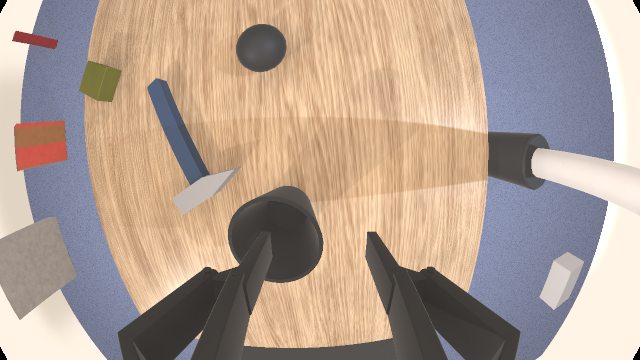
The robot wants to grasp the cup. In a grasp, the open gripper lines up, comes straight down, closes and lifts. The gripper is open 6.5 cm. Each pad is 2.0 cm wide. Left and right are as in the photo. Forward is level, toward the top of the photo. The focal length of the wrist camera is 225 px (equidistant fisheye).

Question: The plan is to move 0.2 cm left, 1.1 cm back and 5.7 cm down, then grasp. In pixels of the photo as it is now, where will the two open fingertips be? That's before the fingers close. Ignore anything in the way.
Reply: (281, 228) and (351, 228)

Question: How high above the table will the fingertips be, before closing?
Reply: 5.9 cm

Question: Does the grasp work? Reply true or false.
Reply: true

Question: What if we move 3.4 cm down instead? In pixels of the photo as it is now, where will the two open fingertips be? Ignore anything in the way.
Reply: (279, 226) and (358, 226)

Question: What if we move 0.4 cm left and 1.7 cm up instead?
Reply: (259, 256) and (364, 257)

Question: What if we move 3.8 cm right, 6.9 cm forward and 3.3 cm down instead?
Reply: (326, 141) and (408, 143)

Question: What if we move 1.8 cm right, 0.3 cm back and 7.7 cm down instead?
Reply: (304, 212) and (368, 211)
